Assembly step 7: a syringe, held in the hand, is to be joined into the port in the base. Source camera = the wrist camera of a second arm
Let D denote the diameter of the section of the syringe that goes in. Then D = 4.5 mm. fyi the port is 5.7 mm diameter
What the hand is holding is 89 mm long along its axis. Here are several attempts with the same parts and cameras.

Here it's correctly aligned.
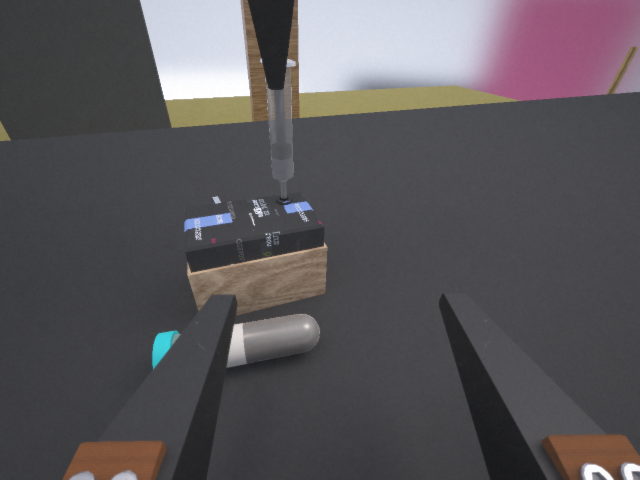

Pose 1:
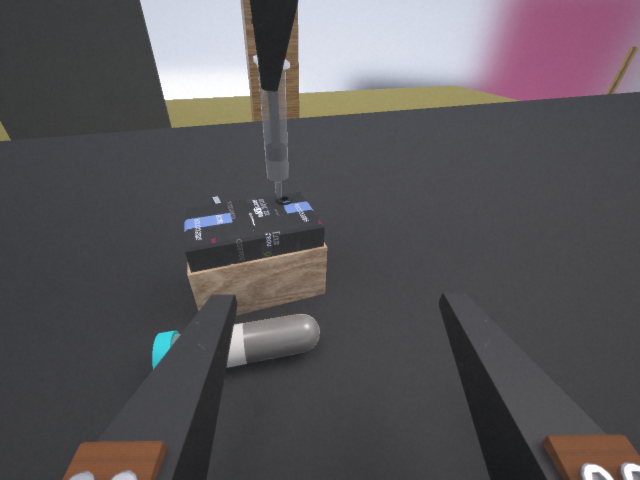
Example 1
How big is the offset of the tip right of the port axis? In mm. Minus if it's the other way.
-3.0

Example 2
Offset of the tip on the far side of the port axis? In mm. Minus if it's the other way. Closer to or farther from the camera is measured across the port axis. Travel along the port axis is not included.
-1.5

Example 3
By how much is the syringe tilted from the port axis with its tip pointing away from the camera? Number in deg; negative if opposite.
5

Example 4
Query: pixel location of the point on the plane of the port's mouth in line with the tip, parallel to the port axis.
[279, 199]

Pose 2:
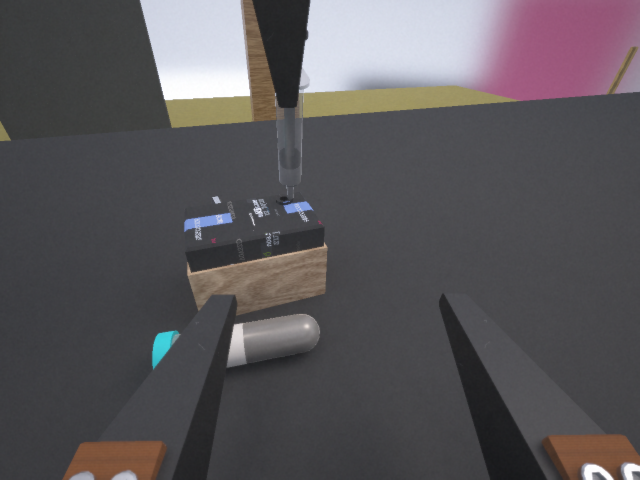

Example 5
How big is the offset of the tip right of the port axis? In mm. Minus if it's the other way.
3.8

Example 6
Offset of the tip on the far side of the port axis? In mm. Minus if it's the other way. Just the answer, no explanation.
-2.6

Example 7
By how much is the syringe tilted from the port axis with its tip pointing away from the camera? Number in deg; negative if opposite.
17

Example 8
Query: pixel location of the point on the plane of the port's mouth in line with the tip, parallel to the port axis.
[290, 200]

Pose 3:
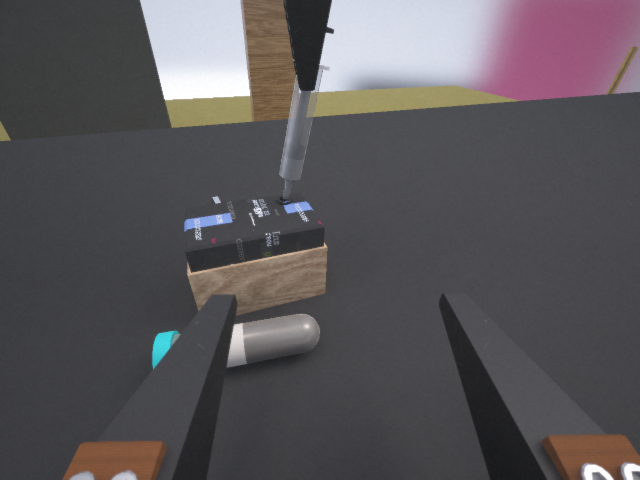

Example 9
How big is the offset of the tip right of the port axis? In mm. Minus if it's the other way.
0.9

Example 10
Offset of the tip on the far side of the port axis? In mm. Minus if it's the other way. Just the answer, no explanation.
-3.5

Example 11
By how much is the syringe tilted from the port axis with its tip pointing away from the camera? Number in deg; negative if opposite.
-3

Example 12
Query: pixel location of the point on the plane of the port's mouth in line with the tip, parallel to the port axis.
[285, 201]

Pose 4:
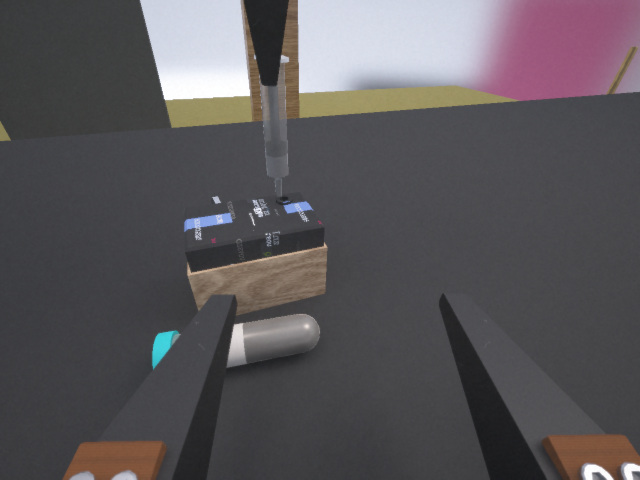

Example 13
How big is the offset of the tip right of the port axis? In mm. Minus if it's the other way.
-3.0

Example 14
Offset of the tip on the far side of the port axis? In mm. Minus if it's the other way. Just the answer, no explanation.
-0.2

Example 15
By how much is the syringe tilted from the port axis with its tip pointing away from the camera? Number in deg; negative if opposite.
0

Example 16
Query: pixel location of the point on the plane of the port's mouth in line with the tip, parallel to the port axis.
[279, 198]

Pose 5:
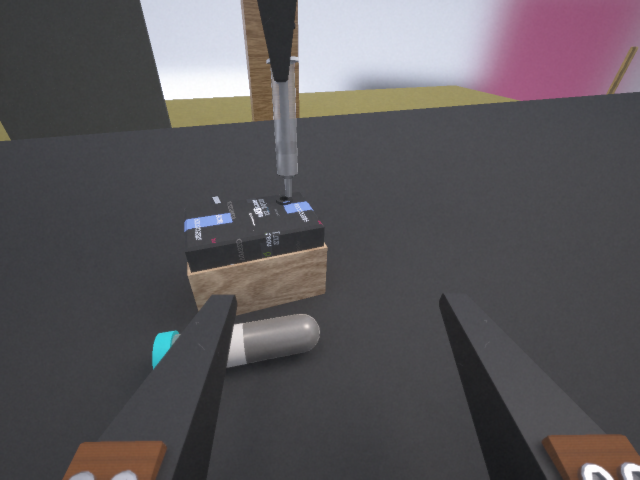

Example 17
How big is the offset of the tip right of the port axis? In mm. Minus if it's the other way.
2.9

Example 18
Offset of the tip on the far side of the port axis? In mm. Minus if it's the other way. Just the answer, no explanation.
0.0

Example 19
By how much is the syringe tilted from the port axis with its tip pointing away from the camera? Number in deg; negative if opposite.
-11

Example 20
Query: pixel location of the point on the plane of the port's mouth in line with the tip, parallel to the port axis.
[288, 198]

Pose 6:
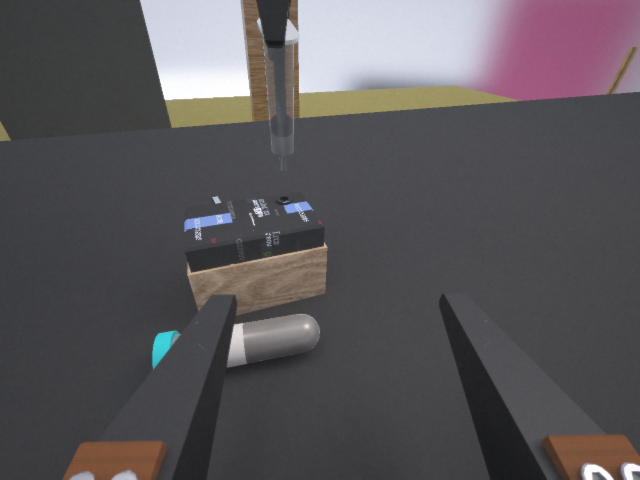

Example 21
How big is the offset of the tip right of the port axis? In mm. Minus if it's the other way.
0.6

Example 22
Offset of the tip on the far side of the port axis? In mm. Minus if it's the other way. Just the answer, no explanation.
3.4

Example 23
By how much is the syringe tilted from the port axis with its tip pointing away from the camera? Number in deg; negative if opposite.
18

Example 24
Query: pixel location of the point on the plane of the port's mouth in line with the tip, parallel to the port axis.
[285, 196]

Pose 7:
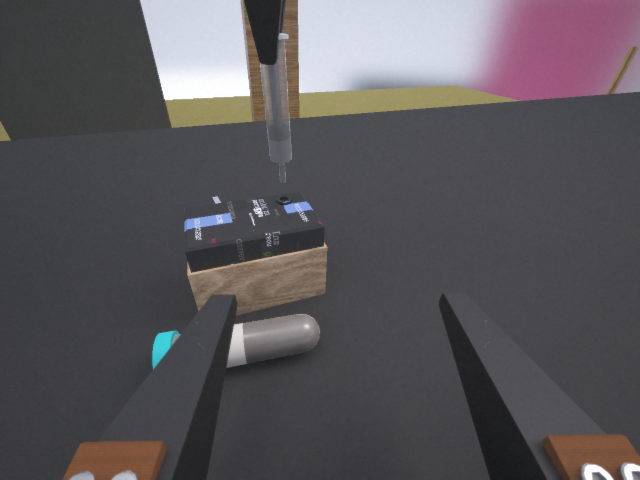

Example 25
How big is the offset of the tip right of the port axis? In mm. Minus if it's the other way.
-0.1

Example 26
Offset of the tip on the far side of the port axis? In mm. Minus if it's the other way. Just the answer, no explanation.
0.0

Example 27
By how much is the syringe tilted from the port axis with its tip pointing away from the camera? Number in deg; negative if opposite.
0

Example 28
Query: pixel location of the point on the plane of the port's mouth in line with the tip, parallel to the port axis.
[283, 198]
